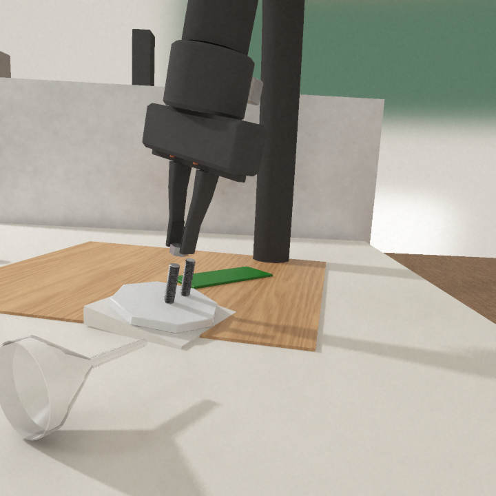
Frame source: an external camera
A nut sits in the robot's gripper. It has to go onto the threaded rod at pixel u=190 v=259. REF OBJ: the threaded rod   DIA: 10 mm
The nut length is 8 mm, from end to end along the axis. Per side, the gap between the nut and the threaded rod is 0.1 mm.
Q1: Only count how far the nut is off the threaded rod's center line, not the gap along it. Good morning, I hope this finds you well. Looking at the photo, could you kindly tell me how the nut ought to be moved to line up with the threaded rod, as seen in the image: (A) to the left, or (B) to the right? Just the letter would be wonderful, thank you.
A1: B
